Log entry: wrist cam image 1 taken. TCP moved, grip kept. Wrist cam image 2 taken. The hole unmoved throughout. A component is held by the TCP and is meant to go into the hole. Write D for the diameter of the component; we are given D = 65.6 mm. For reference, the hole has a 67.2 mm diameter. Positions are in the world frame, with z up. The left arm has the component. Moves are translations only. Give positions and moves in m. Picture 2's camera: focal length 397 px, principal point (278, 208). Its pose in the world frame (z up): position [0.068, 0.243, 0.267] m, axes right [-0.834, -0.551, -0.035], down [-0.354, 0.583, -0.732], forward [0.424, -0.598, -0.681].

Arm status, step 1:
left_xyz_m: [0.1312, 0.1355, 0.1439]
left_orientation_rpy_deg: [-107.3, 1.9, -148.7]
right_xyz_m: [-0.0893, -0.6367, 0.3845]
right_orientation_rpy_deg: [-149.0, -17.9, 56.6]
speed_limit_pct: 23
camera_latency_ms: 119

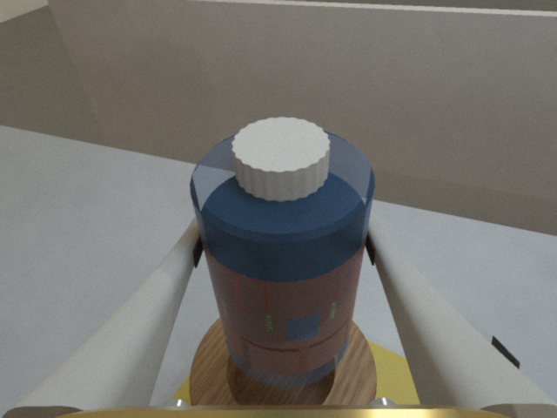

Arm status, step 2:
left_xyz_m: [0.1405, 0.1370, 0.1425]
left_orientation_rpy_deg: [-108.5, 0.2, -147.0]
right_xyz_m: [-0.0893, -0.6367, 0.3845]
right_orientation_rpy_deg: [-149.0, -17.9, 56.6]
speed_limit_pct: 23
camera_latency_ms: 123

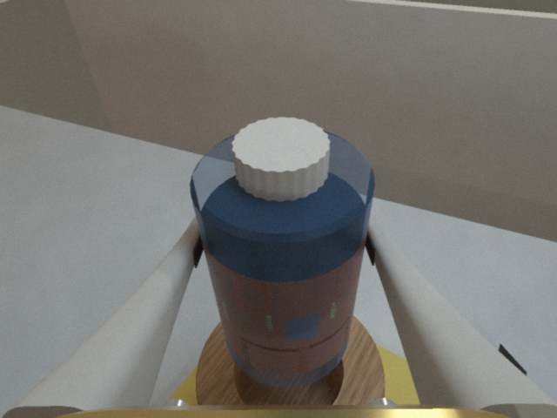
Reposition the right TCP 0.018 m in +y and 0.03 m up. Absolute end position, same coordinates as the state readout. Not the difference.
[-0.0893, -0.6187, 0.4145]

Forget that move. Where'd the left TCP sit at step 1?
[0.1312, 0.1355, 0.1439]

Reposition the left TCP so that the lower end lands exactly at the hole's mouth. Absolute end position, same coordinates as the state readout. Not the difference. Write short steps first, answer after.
Now at [0.1405, 0.1370, 0.1425]
Move by [0.0000, 0.0001, -0.0444]
x: 0.1405 + 0.0000 = 0.1405
y: 0.1370 + 0.0001 = 0.1371
z: 0.1425 - 0.0444 = 0.0981
So: [0.1405, 0.1371, 0.0981]
